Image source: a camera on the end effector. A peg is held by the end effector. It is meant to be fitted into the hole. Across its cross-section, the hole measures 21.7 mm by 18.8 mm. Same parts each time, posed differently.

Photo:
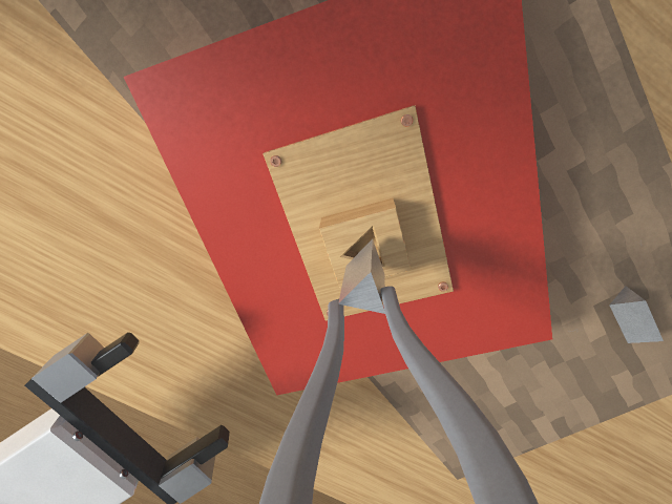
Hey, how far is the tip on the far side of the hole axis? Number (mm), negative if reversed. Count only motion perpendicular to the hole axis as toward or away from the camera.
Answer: +1.9

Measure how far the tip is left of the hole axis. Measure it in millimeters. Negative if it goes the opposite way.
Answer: -0.4
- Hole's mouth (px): (366, 250)
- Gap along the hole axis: 7.7 mm

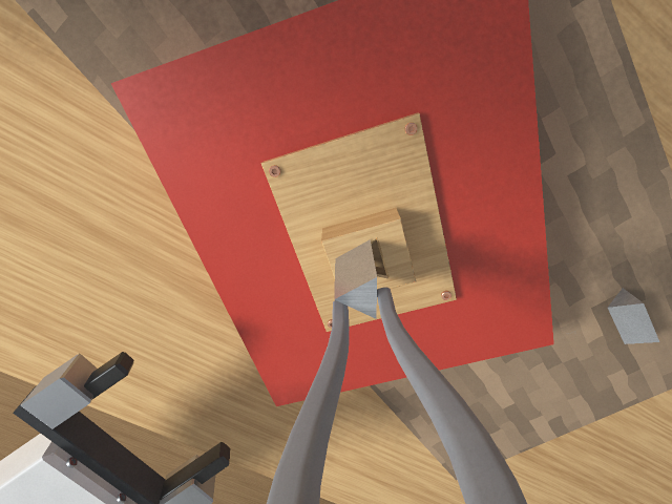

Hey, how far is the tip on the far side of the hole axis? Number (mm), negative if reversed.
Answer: -3.3

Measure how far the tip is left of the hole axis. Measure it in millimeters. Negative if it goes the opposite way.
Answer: +5.6
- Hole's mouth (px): (370, 262)
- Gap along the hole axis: 0.2 mm
